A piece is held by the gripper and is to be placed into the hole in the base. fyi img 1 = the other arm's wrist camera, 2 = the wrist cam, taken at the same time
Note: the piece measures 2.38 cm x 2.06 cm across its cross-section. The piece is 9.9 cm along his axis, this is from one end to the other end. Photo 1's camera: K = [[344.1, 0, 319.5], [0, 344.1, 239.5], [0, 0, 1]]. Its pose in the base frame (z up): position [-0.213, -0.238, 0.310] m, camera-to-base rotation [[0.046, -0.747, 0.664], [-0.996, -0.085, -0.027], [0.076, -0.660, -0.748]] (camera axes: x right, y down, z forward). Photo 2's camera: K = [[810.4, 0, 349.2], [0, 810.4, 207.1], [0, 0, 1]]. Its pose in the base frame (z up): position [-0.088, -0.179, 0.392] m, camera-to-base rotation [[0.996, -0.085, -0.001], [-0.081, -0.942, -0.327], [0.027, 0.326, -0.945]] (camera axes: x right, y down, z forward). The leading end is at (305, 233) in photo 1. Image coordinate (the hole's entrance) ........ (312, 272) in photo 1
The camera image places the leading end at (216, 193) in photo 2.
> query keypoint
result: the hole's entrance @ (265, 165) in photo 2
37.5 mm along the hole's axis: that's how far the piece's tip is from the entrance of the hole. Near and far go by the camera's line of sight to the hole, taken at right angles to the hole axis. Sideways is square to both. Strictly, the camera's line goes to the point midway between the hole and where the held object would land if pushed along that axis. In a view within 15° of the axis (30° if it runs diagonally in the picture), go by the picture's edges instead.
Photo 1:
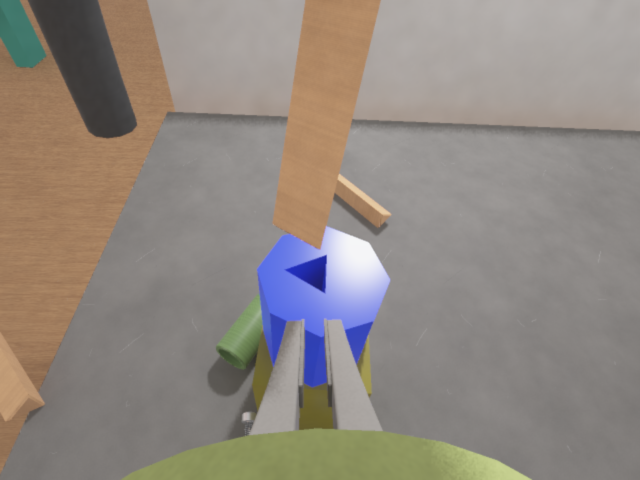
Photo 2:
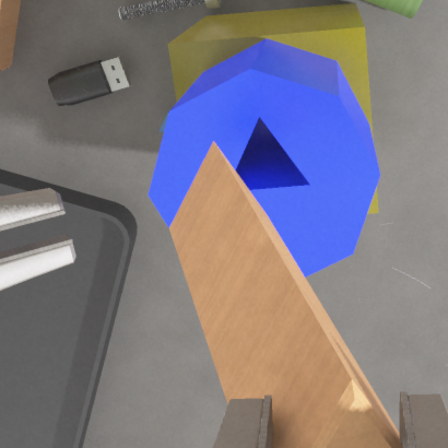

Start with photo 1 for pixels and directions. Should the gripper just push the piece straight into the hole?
Not yet. Swing the piece's tail end 6 deg left and 17 deg towards the camera, pivoting on its leading end. Turn it 4 deg counterclockwise, as seen from its tail end. Shift the piece 4.5 mm right and 8.5 mm away from the camera. Then slide it straight in.
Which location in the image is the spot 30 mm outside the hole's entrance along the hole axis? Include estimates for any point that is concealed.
(316, 231)
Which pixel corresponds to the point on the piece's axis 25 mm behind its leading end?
(317, 175)
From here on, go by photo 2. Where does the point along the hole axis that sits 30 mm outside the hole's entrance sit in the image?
(256, 198)
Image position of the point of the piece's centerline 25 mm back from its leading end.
(238, 237)
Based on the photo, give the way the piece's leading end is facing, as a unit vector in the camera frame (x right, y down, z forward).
[-0.33, -0.39, 0.86]
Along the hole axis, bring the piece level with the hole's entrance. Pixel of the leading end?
(233, 152)
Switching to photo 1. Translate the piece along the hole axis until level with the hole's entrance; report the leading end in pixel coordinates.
(302, 285)
